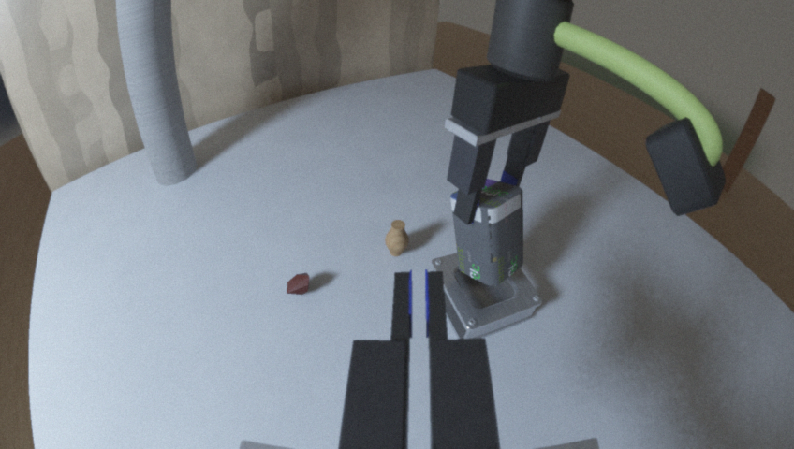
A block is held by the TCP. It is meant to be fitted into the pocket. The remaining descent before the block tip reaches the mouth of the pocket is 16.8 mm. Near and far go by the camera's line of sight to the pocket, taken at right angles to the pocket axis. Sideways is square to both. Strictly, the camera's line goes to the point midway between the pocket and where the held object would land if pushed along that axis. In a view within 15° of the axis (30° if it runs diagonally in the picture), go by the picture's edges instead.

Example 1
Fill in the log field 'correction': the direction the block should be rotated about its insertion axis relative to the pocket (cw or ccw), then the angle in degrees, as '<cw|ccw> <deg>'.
cw 17.4
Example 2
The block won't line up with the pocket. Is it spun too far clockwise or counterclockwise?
It's spun 17.4° too far counterclockwise.
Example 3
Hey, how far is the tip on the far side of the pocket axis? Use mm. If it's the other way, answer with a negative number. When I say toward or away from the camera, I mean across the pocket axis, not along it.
2
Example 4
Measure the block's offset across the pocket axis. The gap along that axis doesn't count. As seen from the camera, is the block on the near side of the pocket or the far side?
far
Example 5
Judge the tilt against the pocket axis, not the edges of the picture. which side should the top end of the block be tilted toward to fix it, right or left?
right
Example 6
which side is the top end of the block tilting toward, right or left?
left
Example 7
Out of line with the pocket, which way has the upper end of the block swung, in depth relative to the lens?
Away from the lens
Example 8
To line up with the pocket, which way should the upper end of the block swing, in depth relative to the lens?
Toward the lens
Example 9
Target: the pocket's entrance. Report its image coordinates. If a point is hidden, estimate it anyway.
[486, 281]
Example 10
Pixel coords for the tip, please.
[491, 266]
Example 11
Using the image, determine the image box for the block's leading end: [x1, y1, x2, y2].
[455, 247, 525, 288]
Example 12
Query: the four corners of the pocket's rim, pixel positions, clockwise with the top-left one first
[452, 269], [494, 257], [520, 294], [476, 309]
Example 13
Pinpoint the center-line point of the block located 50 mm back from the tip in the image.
[487, 210]
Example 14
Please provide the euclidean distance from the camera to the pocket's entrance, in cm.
29.1 cm
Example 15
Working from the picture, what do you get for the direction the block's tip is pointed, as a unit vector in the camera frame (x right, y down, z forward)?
[0.18, 0.87, 0.46]
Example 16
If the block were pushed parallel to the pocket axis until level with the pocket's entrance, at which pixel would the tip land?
[485, 279]
